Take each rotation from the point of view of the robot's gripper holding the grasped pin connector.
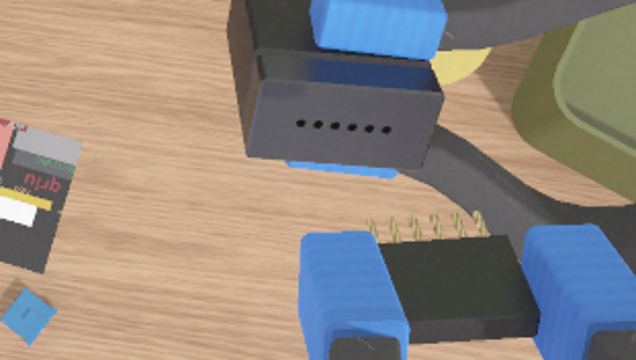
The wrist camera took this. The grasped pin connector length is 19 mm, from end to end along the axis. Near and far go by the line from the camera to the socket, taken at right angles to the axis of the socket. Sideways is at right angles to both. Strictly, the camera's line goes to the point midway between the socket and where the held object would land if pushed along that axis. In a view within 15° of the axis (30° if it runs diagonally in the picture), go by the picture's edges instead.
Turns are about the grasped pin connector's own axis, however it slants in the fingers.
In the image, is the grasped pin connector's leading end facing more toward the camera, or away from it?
away
